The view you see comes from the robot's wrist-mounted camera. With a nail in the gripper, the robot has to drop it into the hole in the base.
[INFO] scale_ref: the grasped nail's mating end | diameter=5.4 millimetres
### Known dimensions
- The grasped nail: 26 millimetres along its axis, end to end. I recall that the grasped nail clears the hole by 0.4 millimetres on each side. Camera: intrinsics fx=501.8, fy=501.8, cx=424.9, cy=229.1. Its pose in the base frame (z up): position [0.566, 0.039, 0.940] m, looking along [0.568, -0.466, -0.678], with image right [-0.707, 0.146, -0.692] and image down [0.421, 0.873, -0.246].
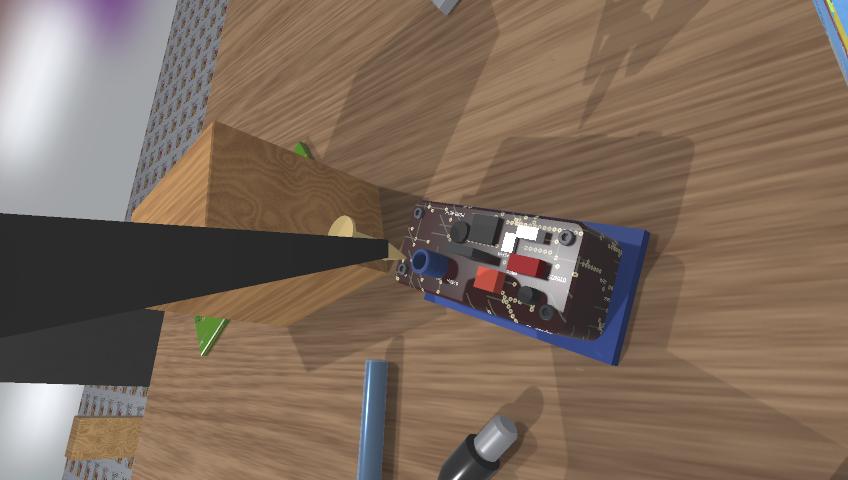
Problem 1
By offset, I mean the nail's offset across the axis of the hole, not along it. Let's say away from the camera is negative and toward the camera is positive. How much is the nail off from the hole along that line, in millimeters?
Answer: +3.8 mm

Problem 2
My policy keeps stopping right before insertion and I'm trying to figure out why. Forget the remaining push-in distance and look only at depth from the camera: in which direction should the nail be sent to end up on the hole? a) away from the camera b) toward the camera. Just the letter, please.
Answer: a

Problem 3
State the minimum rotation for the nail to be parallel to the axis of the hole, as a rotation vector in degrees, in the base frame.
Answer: [-2, 1, 0]

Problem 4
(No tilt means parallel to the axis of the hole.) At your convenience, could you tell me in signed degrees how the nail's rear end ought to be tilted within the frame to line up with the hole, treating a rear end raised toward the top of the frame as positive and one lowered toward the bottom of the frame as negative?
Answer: -2°

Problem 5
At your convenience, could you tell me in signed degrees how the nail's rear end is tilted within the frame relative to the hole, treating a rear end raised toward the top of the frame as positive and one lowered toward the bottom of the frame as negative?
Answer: +2°

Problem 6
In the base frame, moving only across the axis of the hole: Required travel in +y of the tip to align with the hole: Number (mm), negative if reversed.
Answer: -2.5

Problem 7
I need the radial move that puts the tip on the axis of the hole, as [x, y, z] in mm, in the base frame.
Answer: [2.9, -2.5, 0.0]
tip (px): (405, 258)
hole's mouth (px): (419, 260)
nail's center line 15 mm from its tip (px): (369, 245)
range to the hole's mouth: 16.8 cm
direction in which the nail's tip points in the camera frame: [0.69, 0.28, 0.67]

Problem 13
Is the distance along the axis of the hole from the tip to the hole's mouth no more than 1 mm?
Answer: no
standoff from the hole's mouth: 9.6 mm
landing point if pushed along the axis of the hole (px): (426, 264)
